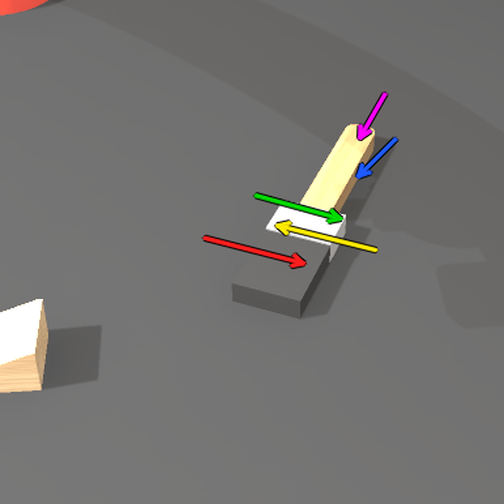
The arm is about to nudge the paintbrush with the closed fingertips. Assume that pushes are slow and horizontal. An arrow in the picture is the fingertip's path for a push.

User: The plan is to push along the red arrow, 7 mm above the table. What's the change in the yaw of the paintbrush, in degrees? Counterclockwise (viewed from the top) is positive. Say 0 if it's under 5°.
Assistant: 24
